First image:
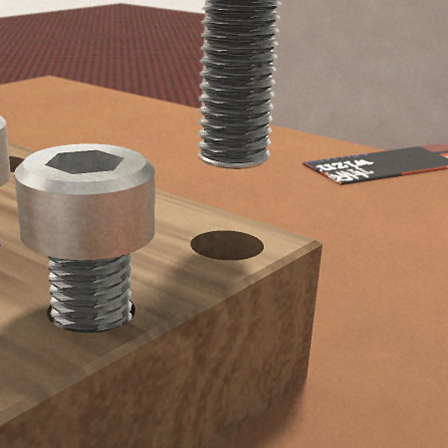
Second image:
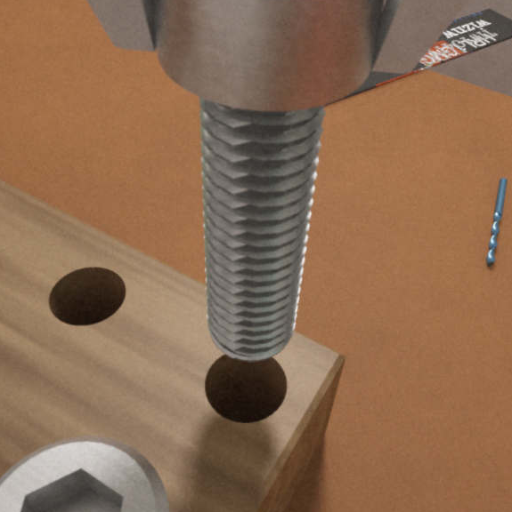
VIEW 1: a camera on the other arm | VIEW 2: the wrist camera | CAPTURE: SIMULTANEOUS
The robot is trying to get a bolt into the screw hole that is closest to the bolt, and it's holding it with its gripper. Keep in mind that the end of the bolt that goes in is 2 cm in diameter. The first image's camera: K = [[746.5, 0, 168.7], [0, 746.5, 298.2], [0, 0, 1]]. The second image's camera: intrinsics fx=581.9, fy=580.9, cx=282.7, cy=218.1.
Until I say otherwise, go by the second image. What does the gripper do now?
It's lined up and straight, so guide it straight in.
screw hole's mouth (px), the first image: (227, 244)
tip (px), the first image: (233, 158)
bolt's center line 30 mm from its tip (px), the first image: (238, 45)
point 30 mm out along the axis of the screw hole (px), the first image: (232, 144)
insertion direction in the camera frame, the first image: [-0.01, 0.88, 0.47]
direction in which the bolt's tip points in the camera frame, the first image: [-0.01, 0.88, 0.47]
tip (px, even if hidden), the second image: (251, 326)
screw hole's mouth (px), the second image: (246, 383)
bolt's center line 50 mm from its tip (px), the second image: (260, 154)
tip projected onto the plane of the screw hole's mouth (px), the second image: (247, 384)
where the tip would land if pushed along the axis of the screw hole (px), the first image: (228, 245)

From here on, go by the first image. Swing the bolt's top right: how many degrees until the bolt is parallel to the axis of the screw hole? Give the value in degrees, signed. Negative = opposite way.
0.1
